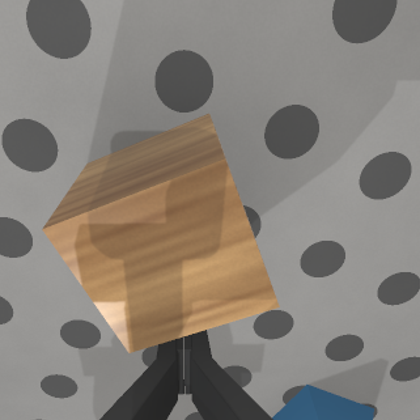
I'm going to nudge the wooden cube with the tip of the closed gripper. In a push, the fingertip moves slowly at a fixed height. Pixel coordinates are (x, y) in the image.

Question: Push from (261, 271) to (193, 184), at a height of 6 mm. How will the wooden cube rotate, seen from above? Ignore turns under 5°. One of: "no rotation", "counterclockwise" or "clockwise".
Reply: counterclockwise
